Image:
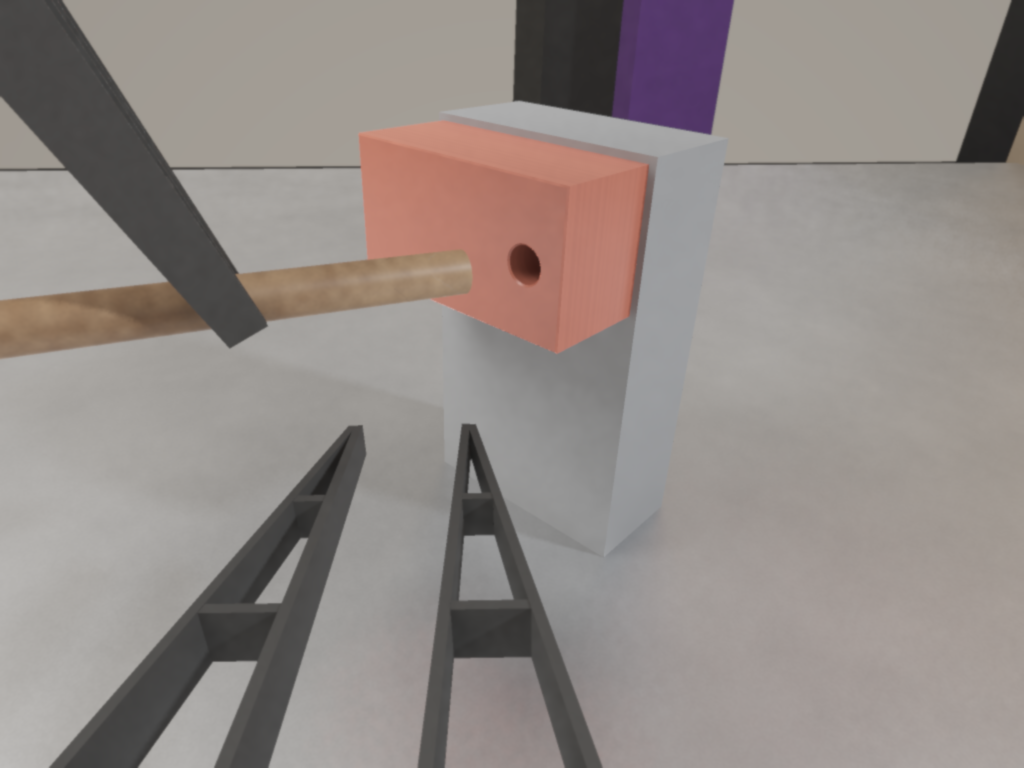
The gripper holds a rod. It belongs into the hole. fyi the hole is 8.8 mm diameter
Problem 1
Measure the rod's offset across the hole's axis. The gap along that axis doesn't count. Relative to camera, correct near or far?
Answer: Far
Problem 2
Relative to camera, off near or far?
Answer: Near
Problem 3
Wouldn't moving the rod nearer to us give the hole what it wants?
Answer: No
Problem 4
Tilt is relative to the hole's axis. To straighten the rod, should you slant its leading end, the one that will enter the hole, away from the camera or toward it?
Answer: away
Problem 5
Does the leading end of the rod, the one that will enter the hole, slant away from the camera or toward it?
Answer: toward
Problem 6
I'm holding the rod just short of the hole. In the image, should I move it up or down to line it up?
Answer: down
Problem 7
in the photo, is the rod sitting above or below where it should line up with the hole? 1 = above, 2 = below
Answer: 1
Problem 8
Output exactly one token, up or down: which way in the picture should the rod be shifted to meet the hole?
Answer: down
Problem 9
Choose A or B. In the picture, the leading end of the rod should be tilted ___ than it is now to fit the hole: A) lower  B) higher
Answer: B
